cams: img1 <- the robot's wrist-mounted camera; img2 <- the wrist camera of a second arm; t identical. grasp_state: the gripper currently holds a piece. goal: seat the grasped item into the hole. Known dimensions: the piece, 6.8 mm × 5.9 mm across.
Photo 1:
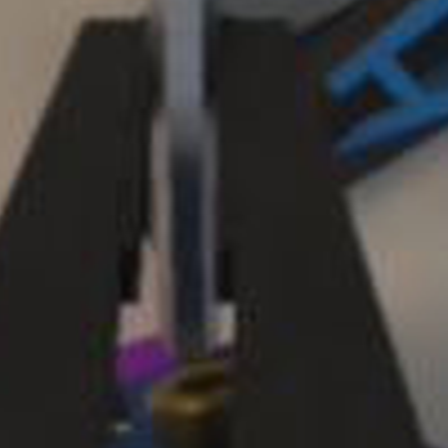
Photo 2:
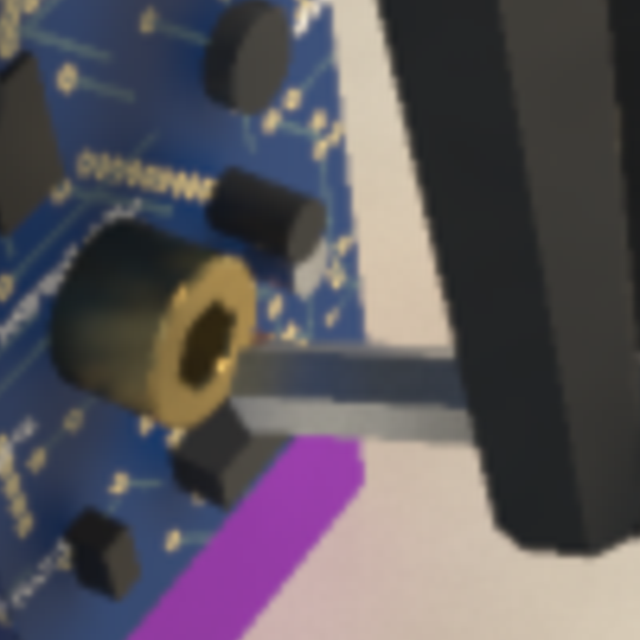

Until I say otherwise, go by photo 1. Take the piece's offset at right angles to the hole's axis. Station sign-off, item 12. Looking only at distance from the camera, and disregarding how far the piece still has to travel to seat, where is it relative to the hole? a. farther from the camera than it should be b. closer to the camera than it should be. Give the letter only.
a
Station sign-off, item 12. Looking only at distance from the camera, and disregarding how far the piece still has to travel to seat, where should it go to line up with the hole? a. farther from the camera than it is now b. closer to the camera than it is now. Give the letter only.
b
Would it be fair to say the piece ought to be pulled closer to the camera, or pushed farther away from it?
pulled
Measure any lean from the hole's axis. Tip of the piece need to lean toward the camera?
Yes
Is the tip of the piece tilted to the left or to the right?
The tip is tilted to the left.
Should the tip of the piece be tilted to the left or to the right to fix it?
The tip should be tilted to the right.
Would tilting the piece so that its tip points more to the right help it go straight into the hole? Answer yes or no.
yes
